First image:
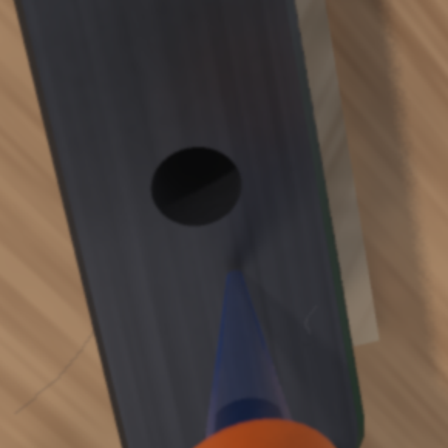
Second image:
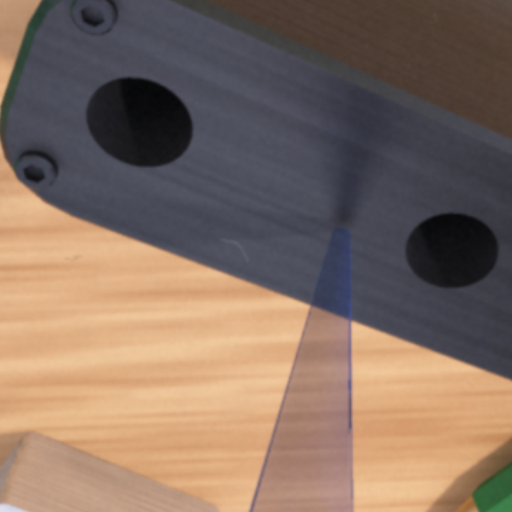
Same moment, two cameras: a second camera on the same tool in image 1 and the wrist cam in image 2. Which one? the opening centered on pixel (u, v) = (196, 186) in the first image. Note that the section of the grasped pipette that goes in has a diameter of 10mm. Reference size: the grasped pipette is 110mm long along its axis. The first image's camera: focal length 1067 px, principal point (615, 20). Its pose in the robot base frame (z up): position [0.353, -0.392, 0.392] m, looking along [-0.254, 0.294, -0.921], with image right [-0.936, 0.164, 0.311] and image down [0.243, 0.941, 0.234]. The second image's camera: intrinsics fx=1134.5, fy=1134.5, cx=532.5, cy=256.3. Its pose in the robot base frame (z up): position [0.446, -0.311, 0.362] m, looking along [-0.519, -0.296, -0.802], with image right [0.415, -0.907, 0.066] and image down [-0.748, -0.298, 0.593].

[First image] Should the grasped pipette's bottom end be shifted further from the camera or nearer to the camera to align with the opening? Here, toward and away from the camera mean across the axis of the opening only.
Nearer
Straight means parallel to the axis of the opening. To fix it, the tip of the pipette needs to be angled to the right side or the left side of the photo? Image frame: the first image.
It needs to be angled to the right side.
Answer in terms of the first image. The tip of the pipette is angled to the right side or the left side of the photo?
It is angled to the left side.
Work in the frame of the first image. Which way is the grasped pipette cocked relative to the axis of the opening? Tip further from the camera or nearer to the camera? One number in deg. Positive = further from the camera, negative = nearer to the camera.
1
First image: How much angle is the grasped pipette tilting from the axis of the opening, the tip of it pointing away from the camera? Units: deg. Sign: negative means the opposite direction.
1
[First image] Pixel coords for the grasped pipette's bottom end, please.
(234, 277)
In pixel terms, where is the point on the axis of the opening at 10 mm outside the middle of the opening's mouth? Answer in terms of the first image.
(192, 218)
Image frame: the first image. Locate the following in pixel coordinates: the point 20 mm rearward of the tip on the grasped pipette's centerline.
(242, 354)
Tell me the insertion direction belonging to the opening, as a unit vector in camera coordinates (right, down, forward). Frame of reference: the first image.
[-0.31, -0.23, 0.92]
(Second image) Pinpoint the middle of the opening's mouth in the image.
(452, 251)
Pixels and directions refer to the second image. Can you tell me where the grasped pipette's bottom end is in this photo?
(341, 234)
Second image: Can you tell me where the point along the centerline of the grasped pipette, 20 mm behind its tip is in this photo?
(323, 360)
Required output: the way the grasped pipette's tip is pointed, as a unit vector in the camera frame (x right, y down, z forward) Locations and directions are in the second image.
[-0.04, -0.64, 0.77]
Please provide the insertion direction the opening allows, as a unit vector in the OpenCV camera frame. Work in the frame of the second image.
[-0.07, -0.59, 0.80]
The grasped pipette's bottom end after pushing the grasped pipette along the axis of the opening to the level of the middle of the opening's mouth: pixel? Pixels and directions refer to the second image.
(342, 226)
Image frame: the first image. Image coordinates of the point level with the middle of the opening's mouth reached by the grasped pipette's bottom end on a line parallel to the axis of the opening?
(235, 271)
